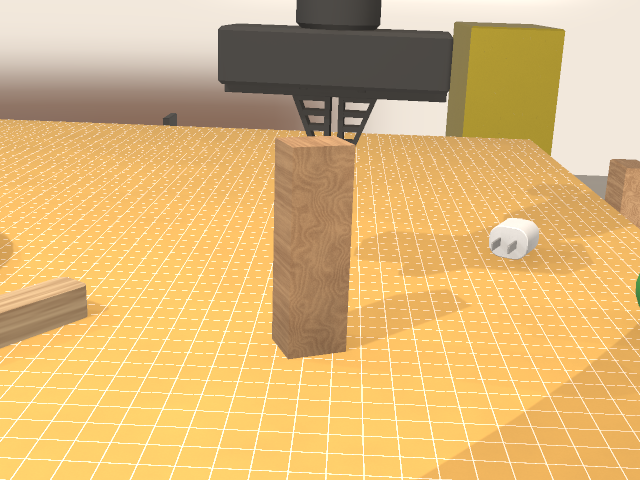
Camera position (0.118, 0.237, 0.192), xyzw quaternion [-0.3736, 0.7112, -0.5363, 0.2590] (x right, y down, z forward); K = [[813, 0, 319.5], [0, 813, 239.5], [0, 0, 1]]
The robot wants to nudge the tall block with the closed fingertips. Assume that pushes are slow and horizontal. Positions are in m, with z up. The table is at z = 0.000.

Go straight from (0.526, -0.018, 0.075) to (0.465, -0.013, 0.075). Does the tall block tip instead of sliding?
Yes.
